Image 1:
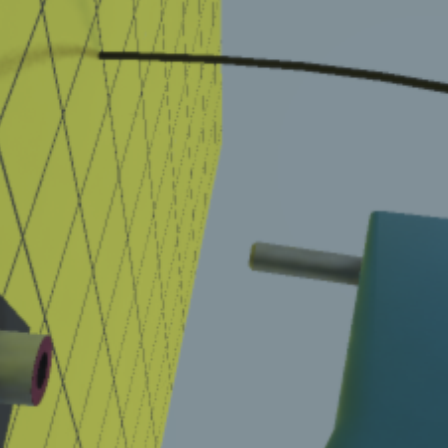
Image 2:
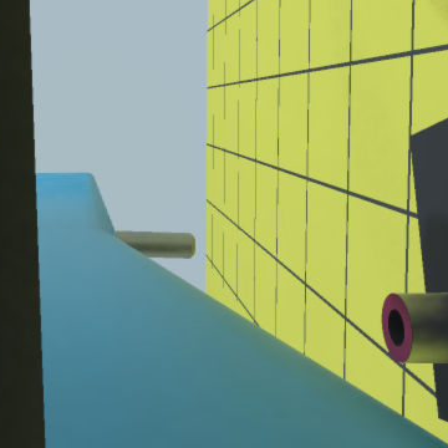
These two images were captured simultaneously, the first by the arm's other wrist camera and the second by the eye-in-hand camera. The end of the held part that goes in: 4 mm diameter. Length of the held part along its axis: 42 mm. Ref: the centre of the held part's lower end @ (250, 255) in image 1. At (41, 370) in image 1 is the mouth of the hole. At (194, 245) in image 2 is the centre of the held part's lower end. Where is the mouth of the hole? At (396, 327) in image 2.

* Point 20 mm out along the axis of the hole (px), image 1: (212, 387)
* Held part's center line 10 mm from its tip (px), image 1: (322, 265)
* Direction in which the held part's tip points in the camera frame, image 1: [-0.98, -0.15, -0.12]
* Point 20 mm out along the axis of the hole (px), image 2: (233, 328)
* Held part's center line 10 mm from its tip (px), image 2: (130, 243)
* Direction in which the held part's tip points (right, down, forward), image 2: [1.00, 0.03, 0.01]
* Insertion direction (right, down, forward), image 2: [1.00, -0.01, -0.01]
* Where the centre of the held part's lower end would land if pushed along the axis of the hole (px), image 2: (332, 245)
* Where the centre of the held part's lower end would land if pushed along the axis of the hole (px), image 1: (90, 237)
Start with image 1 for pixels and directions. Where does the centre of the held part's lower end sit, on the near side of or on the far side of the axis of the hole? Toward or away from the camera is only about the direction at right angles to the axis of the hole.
Far side
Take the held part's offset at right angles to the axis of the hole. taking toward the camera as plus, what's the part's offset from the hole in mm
-15.7 mm
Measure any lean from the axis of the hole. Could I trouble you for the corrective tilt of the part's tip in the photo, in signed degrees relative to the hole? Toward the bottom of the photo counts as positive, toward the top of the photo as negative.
+1.9°
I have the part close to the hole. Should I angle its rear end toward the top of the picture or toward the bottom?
Top
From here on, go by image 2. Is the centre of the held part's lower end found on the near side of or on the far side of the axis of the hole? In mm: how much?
20.3 mm to the far side
